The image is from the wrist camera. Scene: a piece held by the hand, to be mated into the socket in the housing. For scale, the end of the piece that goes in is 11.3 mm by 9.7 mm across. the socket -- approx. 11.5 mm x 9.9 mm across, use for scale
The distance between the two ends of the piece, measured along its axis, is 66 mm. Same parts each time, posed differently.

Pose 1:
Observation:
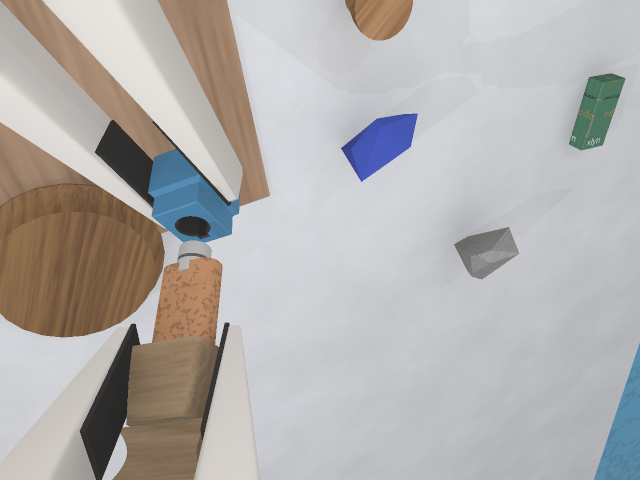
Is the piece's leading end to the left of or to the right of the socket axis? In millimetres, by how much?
right, 2 mm
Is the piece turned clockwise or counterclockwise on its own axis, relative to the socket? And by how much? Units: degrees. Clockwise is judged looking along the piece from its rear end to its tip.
clockwise, 2.5°

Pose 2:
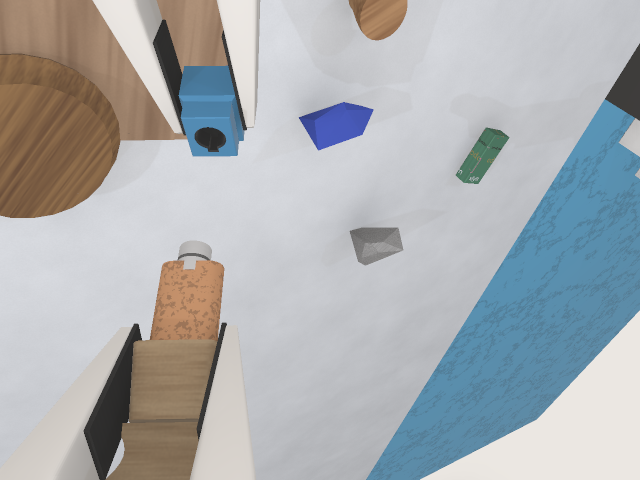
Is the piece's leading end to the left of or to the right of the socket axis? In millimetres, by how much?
0 mm
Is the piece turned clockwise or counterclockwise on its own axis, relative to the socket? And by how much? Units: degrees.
0.0°

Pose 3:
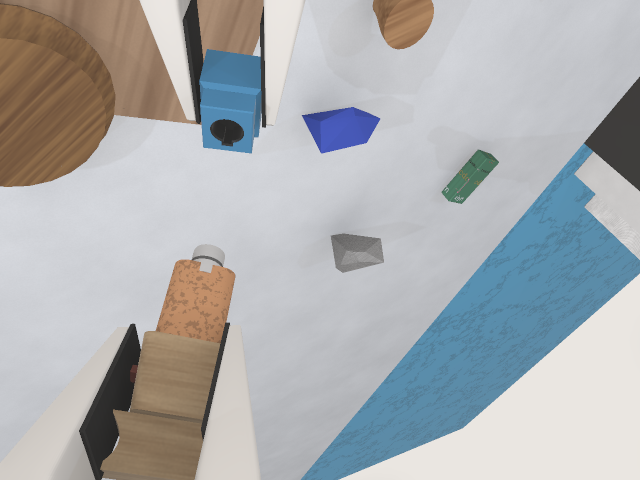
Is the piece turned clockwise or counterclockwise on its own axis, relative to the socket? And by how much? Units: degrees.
clockwise, 8.0°

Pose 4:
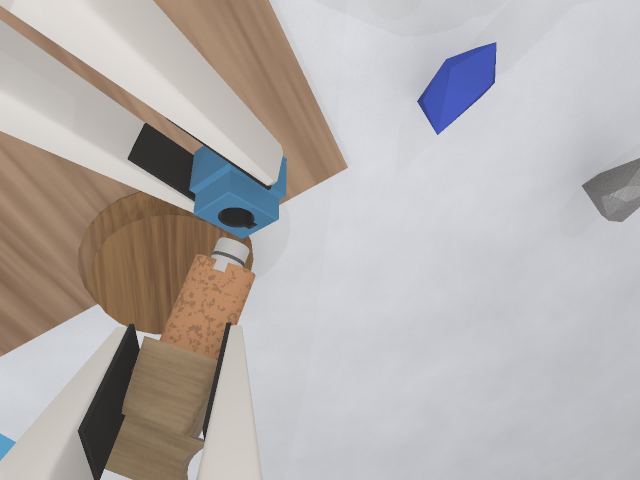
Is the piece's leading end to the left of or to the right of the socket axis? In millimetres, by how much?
0 mm
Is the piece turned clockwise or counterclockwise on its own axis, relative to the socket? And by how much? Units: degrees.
clockwise, 41.7°

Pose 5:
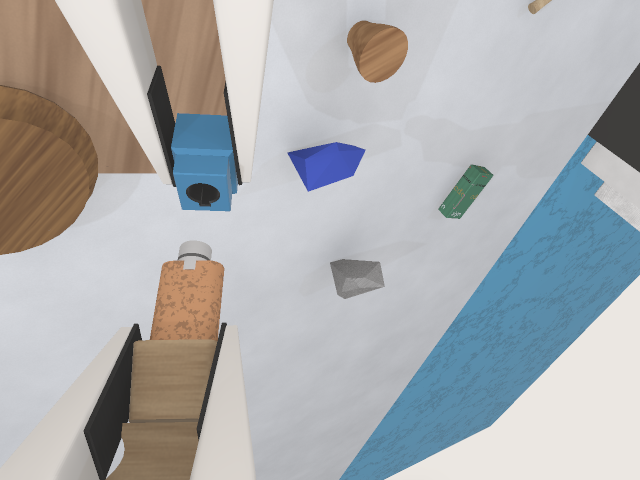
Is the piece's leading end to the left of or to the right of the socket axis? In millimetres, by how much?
0 mm
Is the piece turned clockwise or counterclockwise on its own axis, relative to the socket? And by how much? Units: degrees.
counterclockwise, 4.6°

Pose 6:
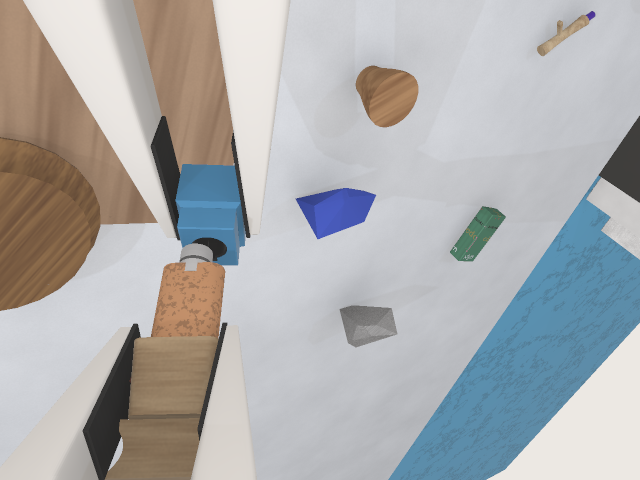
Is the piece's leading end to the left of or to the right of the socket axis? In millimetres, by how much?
left, 3 mm
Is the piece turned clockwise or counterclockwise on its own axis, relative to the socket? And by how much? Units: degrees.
counterclockwise, 3.8°

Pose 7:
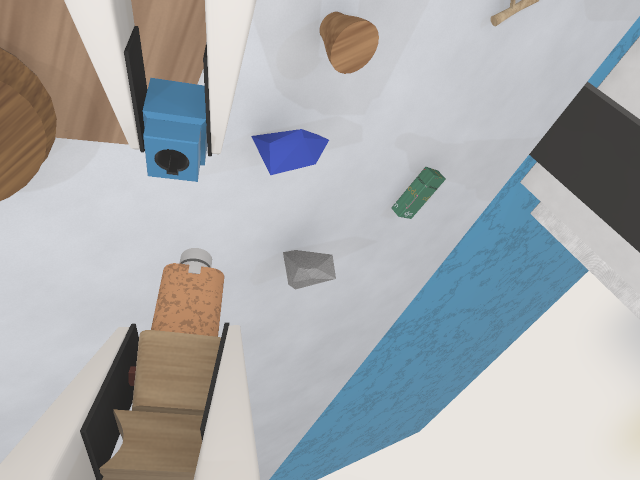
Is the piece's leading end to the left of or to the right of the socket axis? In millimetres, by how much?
right, 12 mm
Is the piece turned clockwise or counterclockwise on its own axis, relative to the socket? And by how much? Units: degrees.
clockwise, 3.5°

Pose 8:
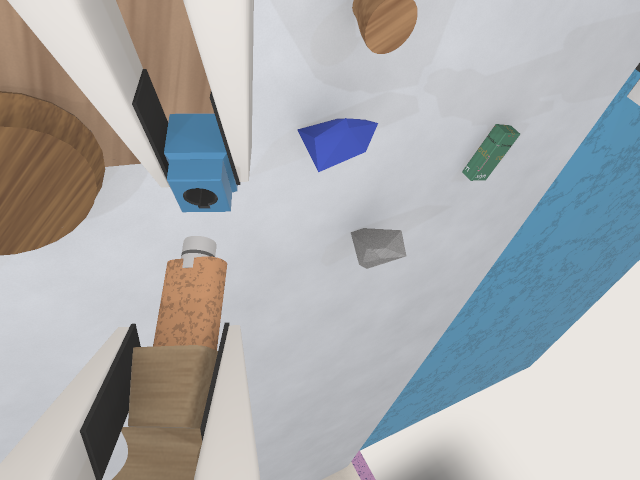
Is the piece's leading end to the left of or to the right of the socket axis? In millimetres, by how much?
right, 1 mm
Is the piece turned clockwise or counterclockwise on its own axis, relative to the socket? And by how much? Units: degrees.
counterclockwise, 18.6°
